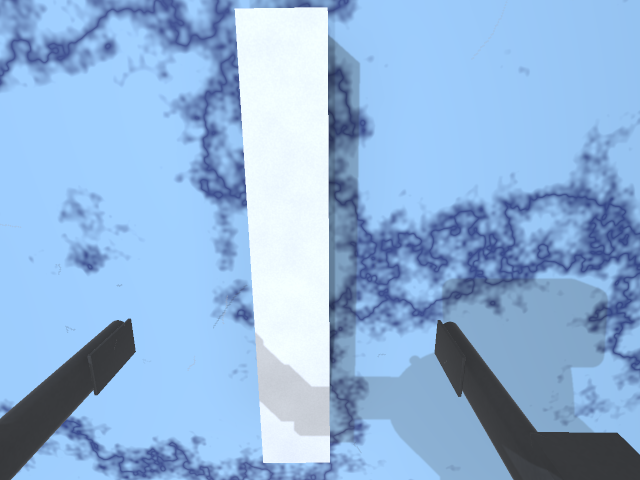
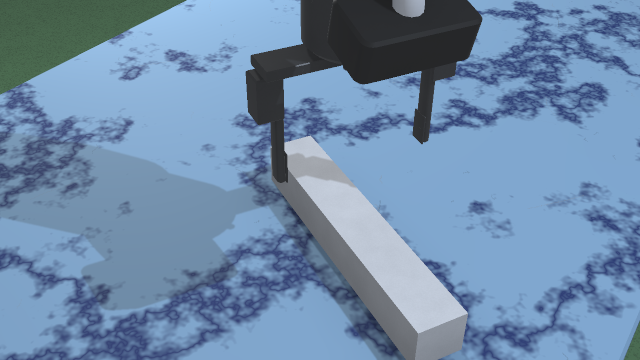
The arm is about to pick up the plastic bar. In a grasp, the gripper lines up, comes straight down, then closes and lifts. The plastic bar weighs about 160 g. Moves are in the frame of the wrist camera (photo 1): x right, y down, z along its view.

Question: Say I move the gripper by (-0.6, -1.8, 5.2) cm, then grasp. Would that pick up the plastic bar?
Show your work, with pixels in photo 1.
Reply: Open fingertips: (181, 262) and (384, 262)
Their height above the table: 2.0 cm
Way in: clear.
The fingers overlap it by 1.0 cm from their tips.
Width at the pads: 3.1 cm
Once gripped, the pads press on it head-on.
Weight: about 160 g
Center of mass: (292, 261), 0.2 cm horizontally from the middle of where it's gripped
The pads can hold that.
Answer: Yes.
